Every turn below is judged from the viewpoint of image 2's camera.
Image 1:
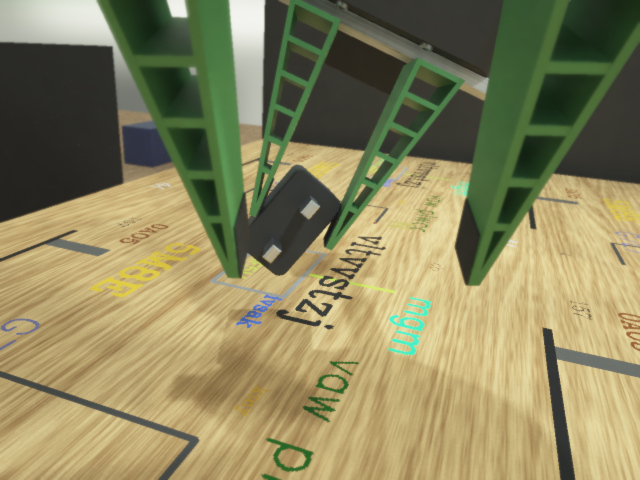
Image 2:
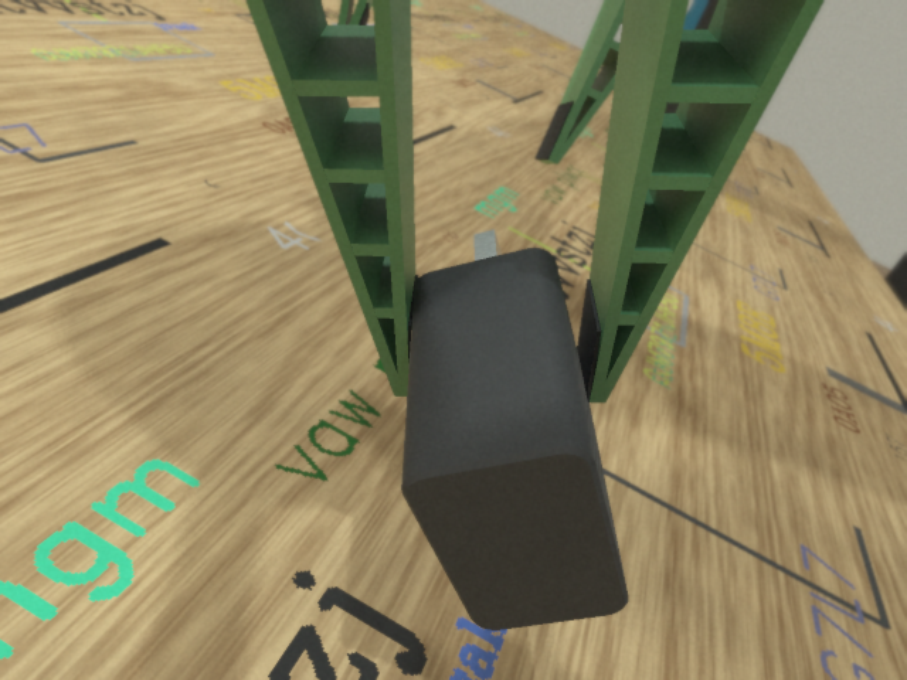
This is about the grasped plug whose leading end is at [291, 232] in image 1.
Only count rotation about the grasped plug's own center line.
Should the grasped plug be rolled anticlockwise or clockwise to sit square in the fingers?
Clockwise
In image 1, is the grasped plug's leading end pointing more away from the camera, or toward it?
Toward
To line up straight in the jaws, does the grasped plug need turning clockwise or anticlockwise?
Clockwise
